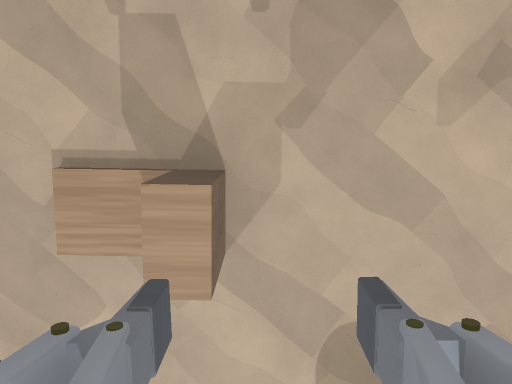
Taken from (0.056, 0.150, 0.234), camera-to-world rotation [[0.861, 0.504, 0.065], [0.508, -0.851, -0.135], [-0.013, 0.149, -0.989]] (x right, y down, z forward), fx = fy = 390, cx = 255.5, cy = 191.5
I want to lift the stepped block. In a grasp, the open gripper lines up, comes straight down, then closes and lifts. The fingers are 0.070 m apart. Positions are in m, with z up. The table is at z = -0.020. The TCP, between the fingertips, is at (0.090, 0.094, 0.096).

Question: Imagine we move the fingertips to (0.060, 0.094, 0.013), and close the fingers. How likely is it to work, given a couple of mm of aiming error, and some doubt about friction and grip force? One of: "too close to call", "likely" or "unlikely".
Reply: likely
